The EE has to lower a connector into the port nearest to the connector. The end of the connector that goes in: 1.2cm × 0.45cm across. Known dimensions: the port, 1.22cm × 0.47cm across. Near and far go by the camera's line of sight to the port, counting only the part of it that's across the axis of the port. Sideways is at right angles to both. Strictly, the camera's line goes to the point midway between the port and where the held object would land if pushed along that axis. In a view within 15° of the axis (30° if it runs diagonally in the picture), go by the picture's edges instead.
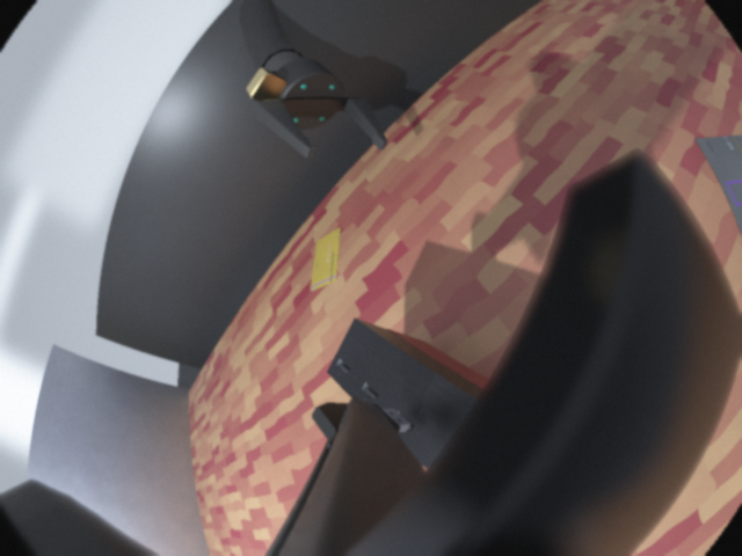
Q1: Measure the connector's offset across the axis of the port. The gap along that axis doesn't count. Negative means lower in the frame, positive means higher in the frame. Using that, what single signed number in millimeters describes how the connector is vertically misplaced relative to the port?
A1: +1.3 mm
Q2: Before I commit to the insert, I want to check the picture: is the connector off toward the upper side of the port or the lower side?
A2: It's off toward the upper side in the picture.
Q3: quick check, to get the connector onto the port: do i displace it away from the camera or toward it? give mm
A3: away from the camera, 3.2 mm
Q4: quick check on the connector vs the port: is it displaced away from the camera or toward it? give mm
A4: toward the camera, 3.2 mm
